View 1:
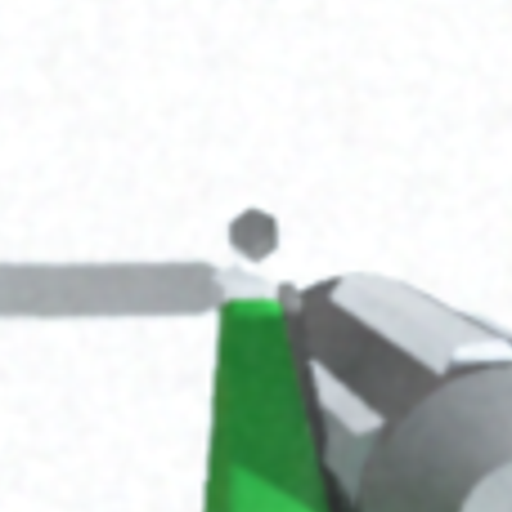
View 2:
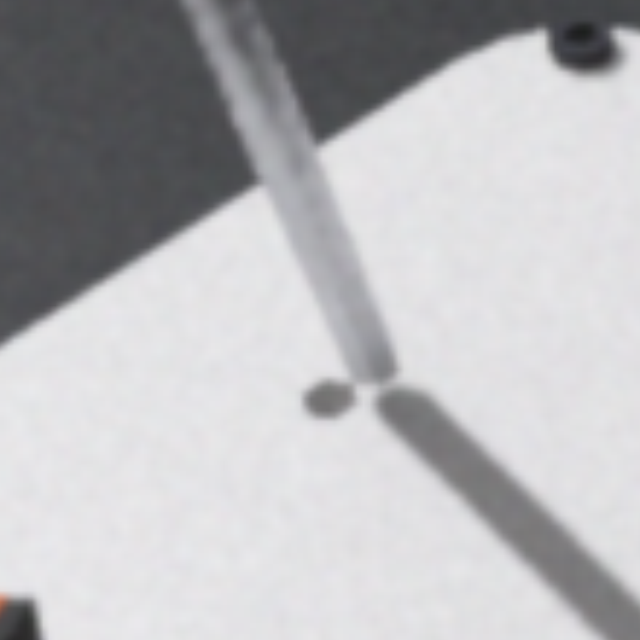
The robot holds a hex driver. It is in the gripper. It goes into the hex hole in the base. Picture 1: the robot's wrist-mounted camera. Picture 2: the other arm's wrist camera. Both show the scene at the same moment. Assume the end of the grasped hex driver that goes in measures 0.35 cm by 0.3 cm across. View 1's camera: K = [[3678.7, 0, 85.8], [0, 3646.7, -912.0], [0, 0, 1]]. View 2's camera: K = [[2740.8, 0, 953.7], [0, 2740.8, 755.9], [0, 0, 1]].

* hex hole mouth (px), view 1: (253, 235)
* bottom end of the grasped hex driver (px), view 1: (236, 290)
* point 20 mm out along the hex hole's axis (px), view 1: (299, 313)
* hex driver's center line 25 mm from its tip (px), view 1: (281, 329)
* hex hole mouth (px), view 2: (329, 399)
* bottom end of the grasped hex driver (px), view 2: (376, 368)
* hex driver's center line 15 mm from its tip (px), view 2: (305, 205)
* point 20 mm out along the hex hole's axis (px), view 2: (266, 149)
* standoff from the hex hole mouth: 1.7 mm
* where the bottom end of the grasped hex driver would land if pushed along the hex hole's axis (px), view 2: (380, 388)
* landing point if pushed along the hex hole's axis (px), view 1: (232, 284)
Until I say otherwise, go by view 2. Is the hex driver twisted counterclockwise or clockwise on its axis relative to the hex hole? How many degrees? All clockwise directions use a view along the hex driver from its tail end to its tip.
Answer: clockwise, 5 deg
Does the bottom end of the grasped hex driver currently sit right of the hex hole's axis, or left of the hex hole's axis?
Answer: right
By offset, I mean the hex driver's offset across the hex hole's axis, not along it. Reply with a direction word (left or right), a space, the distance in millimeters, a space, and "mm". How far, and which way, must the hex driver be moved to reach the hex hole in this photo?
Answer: left 3.1 mm
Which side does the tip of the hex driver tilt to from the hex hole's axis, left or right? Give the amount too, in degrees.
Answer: right, 7 deg
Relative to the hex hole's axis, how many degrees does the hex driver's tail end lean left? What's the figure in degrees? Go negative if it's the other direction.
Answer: 7
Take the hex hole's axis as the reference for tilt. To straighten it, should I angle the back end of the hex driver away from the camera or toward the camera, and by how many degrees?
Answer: Away from the camera, 5 degrees
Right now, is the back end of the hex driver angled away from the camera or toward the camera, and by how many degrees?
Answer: Toward the camera, 5 degrees
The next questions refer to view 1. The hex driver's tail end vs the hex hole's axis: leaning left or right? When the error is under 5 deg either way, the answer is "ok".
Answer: ok
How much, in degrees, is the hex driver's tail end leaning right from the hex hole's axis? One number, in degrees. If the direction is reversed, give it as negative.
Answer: -1
